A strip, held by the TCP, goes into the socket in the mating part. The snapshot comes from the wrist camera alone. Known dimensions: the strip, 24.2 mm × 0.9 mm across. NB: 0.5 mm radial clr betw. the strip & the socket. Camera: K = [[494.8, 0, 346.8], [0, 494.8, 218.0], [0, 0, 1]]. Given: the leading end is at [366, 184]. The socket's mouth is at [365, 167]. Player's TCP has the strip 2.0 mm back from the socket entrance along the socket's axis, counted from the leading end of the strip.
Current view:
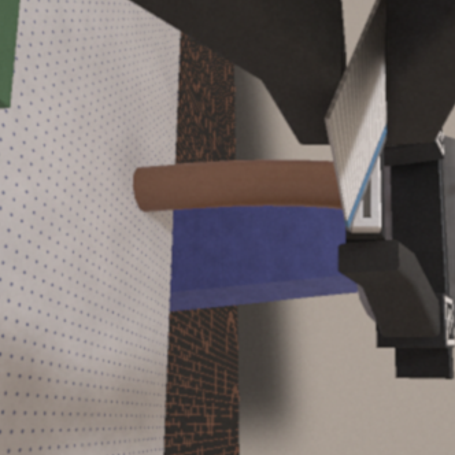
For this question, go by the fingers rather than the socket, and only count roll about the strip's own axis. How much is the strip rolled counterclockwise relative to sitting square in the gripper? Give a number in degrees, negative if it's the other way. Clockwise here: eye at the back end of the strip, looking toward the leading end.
-21
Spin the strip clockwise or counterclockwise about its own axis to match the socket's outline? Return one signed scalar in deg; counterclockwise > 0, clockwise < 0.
21
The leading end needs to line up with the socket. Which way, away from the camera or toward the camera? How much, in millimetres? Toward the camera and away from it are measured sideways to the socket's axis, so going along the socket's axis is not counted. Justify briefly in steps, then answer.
Leading end at [366, 184], socket at [365, 167]
Gap along the axis ≈ 2.0 mm
Pushed straight in, it lands at [365, 186]
Its miss has a component of 19.2 px toward the camera
Scale that way ≈ 3.9 px/mm
Offset = 19.2 / 3.9 = 4.9 mm
Answer: Away, 4.9 mm
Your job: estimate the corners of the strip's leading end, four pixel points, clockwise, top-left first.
[381, 139], [385, 140], [350, 230], [346, 229]
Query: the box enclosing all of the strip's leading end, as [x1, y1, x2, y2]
[346, 139, 385, 230]
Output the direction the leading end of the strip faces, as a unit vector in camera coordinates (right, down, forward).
[0.04, 0.25, 0.97]
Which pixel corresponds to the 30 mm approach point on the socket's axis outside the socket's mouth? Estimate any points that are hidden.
[373, 110]
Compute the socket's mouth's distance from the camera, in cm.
12.1 cm
